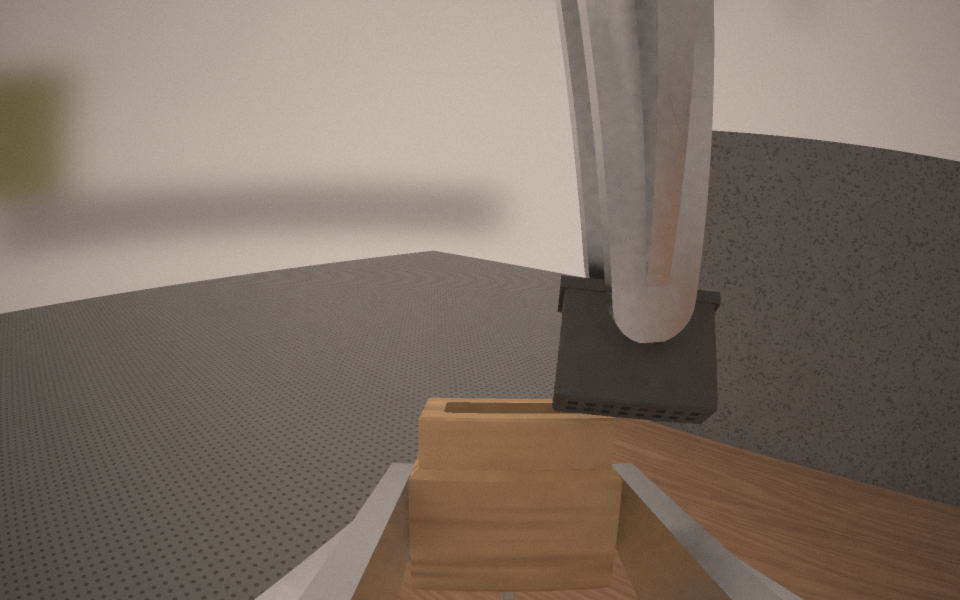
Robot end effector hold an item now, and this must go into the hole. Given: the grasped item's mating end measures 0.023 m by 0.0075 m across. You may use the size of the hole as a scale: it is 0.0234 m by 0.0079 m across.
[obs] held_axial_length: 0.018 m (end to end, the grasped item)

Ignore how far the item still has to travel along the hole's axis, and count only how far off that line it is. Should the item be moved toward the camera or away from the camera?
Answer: away from the camera
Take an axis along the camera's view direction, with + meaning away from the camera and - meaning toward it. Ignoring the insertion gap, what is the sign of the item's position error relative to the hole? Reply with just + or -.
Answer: -
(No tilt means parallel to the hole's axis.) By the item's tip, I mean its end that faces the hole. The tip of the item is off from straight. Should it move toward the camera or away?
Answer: away
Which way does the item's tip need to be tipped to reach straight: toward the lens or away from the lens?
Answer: Away from the lens, by 30.3°.
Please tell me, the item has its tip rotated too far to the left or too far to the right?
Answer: Too far to the left.
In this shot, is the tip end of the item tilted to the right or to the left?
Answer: It's tilted to the left.
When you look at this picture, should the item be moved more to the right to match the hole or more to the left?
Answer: left
